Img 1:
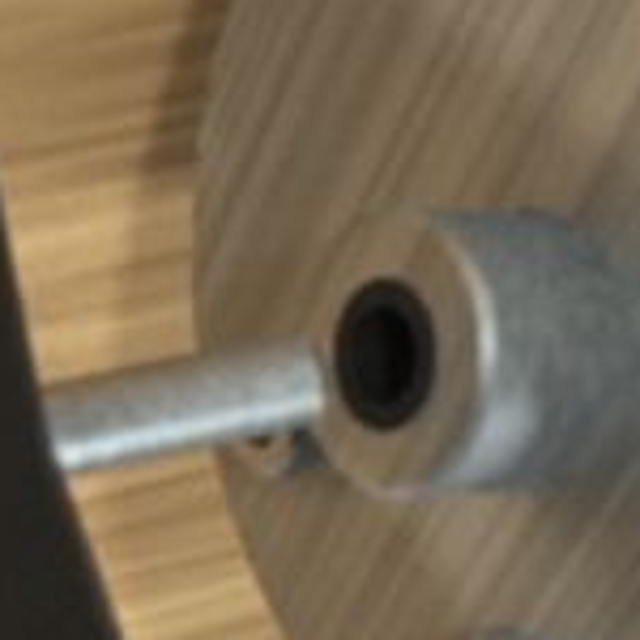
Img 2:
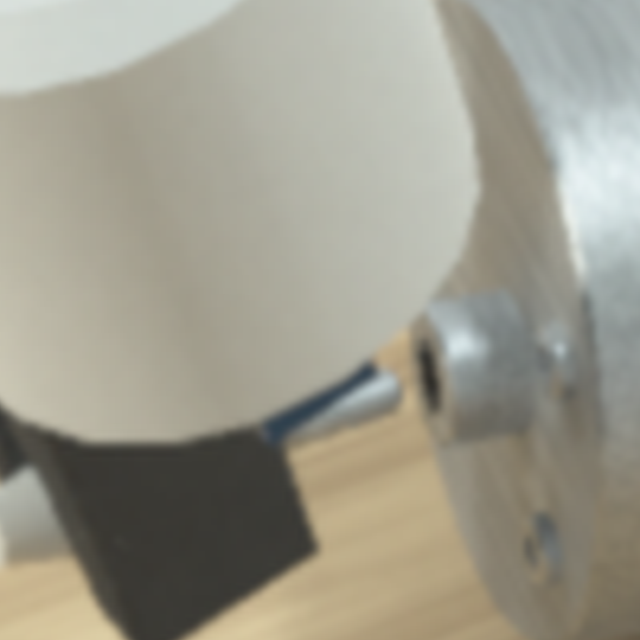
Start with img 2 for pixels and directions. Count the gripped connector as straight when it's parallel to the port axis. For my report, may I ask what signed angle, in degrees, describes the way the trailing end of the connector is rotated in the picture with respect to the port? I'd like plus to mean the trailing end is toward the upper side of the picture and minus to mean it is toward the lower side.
-8.7°
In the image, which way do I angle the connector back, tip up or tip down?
Tip down
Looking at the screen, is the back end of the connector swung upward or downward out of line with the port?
downward
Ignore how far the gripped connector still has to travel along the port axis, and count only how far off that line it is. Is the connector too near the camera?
Yes
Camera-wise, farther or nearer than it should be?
Nearer
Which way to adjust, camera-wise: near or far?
Far.
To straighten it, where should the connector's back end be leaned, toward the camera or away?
It should be leaned away from the camera.
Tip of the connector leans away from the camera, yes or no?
Yes
